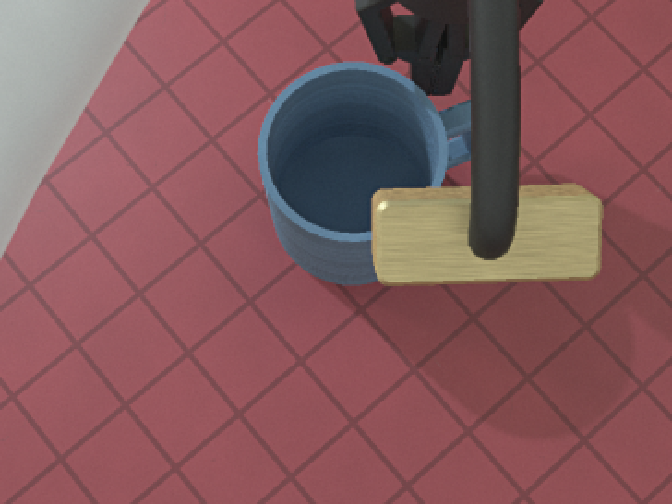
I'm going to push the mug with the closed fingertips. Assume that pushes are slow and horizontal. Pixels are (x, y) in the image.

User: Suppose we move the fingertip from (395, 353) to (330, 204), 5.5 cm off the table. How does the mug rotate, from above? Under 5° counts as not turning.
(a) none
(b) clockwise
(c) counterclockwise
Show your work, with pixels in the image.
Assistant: In the image, it goes mostly up.
The center of mass is at (364, 180). Projected to the push's height, it's at (364, 167).
The push's line passes left of the center of mass.
Pushing up, left of the center of mass, turns it clockwise.
Answer: b
